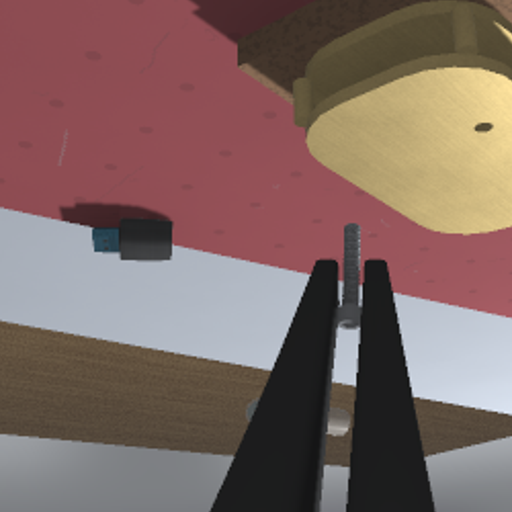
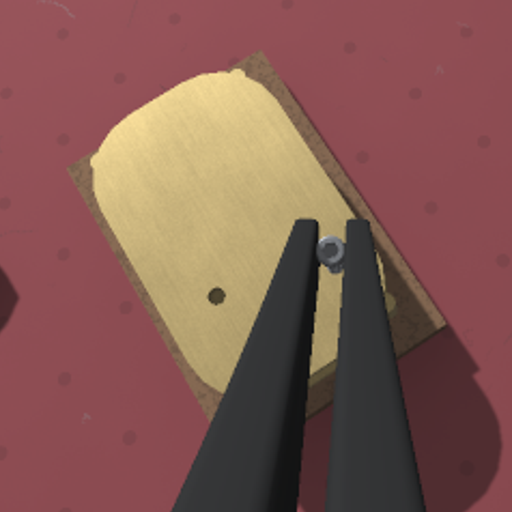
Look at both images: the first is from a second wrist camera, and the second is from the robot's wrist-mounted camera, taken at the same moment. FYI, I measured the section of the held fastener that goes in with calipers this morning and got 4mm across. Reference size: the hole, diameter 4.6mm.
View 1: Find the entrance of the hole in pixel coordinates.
(483, 127)

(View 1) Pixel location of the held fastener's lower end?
(352, 226)

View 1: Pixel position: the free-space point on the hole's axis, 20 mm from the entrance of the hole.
(493, 200)

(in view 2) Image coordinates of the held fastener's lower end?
(335, 266)

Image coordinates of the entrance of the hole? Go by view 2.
(216, 296)

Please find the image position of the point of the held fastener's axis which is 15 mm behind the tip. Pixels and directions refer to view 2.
(332, 257)

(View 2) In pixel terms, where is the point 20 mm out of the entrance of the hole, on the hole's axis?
(197, 280)

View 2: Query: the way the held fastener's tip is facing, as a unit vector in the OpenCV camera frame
[0.00, 0.23, 0.97]

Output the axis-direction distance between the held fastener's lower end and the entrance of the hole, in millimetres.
23.6 mm

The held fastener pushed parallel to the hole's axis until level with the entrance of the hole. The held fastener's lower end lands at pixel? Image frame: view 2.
(345, 285)

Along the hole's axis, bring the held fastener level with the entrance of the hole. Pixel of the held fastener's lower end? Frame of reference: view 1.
(347, 140)

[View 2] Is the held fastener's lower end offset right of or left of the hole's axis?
Right

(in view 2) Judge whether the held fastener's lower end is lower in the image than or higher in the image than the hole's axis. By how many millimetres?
Higher, 2.2 mm

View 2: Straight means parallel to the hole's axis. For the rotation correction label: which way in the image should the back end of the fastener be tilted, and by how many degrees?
Left, 4°

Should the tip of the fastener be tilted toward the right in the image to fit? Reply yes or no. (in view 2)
yes

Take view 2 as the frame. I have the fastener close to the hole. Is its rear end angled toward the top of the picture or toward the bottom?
Bottom

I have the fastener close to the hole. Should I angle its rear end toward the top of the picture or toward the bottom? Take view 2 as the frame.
Top
